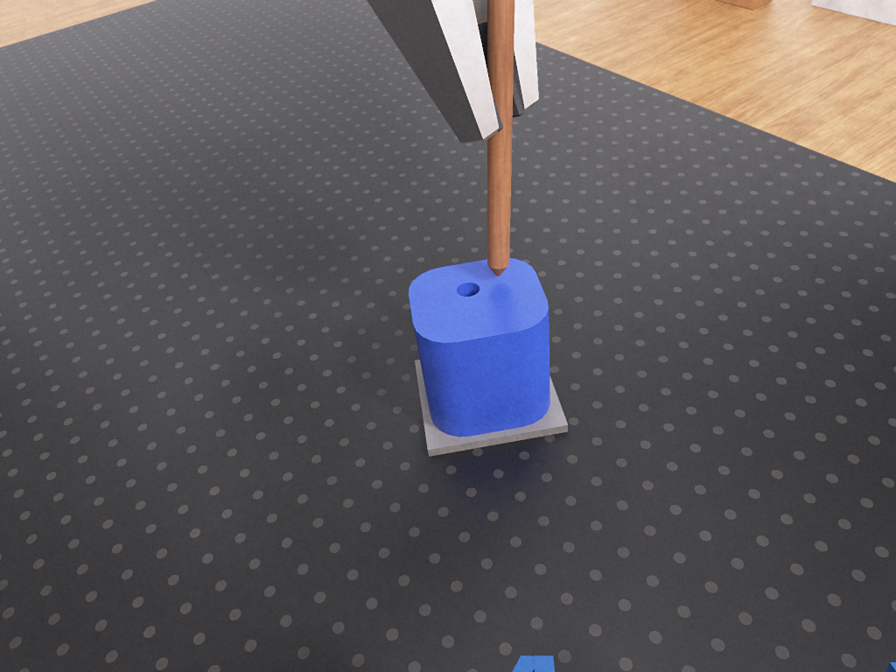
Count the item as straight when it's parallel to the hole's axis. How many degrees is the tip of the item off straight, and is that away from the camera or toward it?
6°, toward the camera

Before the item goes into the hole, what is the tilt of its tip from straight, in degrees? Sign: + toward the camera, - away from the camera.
+6°

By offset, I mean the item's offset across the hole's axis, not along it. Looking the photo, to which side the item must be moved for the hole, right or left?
Left

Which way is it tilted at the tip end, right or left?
left

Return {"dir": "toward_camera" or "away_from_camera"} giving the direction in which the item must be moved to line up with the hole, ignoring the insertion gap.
{"dir": "toward_camera"}
